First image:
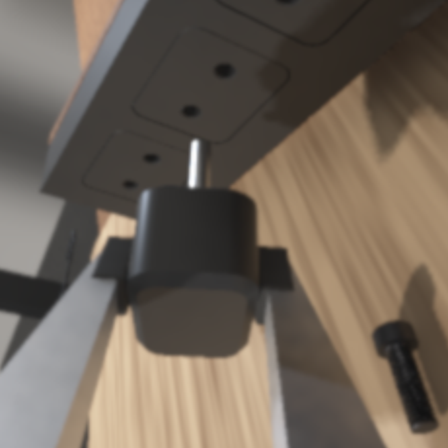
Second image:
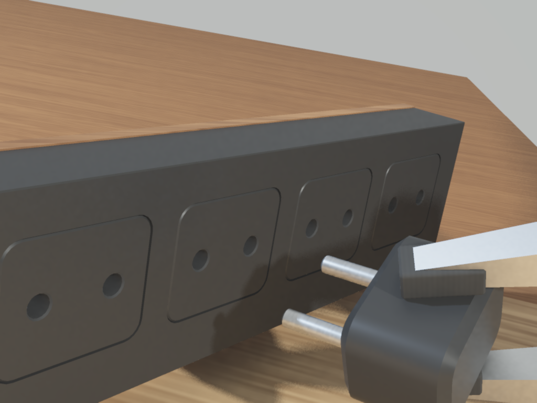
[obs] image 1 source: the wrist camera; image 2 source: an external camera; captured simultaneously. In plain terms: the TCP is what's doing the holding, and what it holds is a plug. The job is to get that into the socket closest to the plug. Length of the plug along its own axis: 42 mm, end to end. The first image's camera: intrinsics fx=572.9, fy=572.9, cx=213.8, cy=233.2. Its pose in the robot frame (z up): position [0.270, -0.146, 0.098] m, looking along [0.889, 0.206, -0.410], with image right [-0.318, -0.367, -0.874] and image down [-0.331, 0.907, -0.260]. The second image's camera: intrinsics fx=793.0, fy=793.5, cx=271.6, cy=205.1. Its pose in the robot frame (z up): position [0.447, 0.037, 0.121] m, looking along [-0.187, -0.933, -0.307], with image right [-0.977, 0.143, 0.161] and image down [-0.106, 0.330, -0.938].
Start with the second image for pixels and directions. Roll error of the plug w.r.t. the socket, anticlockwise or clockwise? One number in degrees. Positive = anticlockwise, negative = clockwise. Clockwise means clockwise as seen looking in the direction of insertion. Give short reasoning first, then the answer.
Across its tip, its midline runs from (280, 323) to (328, 258)
Matched to the socket, that would run from (280, 303) to (327, 276)
So it's rolled about 27° anticlockwise
Answer: 27
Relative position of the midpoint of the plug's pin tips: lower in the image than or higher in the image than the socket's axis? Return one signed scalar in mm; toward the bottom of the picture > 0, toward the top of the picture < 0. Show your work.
Tip at (305, 289), socket at (227, 252)
Gap along the axis ≈ 25.0 mm
Pushed straight in, it lands at (227, 252)
Its miss has a component of 0.2 px toward the top of the picture
Scale that way ≈ 3.96 px/mm
Offset = 0.2 / 3.96 = 0.1 mm
Answer: -0.1
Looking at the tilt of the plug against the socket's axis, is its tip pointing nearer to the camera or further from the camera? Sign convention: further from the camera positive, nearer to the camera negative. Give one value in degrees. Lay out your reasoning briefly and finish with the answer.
Tip at (305, 289)
30 mm back along its center line: (425, 329)
If it were straight, that would be at (415, 341)
The difference has a component of 5.0 px further from the camera
At about 1.68 px/mm, that's 5.0 / 1.68 = 3.0 mm
Its back end leans asin(3.0 / 30) = 6° that way, so its tip points nearer to the camera
Answer: -6
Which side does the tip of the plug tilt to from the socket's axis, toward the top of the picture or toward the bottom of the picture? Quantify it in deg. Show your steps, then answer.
Tip at (305, 289)
30 mm back along its center line: (425, 329)
If it were straight, that would be at (415, 341)
The difference has a component of 15.0 px toward the top of the picture
At about 4.64 px/mm, that's 15.0 / 4.64 = 3.2 mm
Its back end leans asin(3.2 / 30) = 6° that way, so its tip points toward the bottom of the picture
Answer: down, 6°
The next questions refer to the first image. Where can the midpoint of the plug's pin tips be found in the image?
(201, 171)
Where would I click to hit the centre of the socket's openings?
(207, 92)
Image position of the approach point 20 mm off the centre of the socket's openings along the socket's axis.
(202, 155)
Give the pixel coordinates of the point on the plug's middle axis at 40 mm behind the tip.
(192, 318)
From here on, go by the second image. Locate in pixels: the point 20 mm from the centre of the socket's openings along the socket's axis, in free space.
(288, 281)
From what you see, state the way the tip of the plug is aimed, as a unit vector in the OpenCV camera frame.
[-0.85, -0.24, 0.46]
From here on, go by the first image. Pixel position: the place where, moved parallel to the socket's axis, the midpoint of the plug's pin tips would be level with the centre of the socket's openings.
(207, 92)
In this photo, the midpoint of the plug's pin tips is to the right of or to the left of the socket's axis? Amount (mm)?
0.0 mm
